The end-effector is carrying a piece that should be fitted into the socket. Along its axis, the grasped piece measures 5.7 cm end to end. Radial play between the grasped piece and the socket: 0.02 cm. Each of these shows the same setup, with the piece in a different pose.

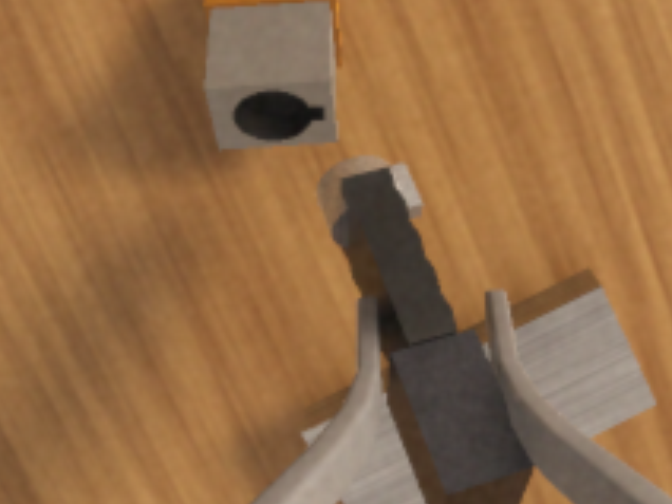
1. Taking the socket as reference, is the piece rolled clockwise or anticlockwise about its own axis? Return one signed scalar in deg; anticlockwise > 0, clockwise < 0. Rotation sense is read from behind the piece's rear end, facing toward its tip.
-4

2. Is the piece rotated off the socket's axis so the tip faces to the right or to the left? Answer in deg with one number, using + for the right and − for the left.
-17

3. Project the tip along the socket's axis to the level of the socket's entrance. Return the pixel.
[351, 115]

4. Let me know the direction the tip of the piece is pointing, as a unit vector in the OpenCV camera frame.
[-0.33, -0.81, 0.48]

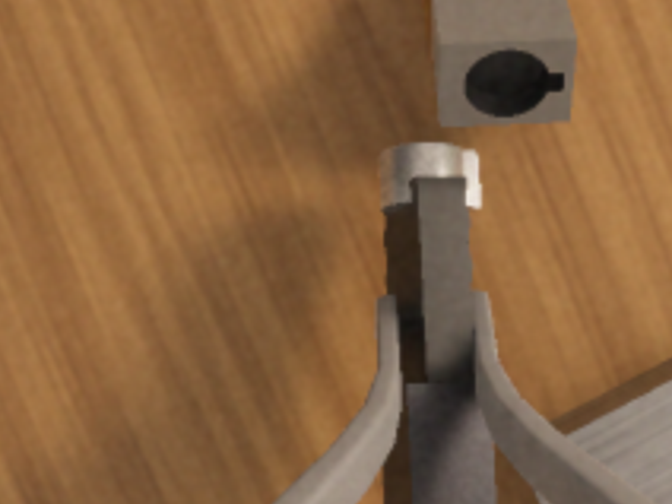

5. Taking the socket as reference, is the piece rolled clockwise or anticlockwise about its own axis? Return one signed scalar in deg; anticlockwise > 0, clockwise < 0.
-17

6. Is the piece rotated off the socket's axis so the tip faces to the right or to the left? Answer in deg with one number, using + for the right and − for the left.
4

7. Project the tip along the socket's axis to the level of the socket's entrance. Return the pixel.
[418, 127]

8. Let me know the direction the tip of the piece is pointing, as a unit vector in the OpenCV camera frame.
[-0.05, -0.99, 0.10]

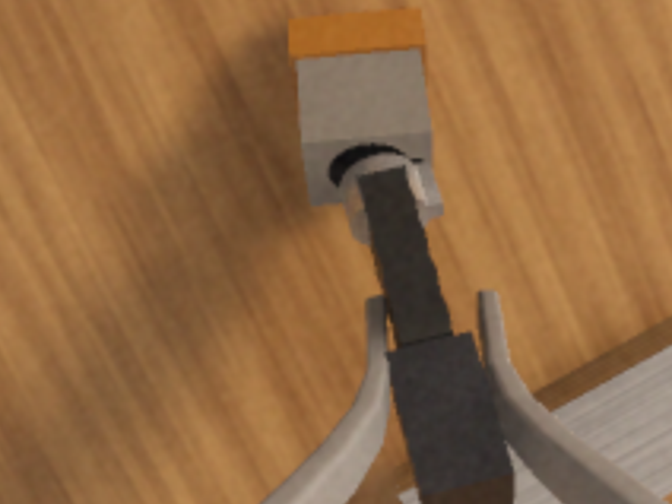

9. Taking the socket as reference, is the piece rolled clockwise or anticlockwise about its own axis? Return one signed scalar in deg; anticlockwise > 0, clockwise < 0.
3

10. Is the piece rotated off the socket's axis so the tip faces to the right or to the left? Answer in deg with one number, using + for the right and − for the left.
-8

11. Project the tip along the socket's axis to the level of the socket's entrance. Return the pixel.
[377, 173]

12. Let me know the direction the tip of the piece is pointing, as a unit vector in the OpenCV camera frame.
[-0.23, -0.83, 0.52]

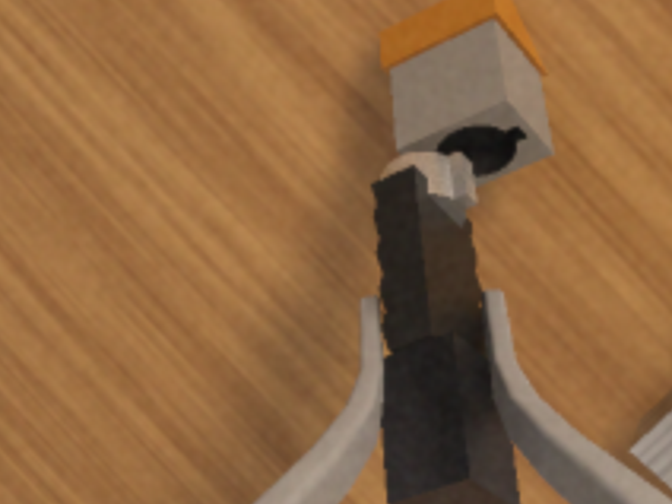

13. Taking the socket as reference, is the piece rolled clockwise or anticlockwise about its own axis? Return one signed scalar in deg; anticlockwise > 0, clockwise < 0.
-1

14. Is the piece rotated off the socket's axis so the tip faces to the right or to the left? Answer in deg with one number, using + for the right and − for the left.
-1

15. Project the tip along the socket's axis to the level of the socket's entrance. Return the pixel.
[418, 159]

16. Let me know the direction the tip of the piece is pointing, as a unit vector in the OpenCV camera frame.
[-0.08, -0.84, 0.54]
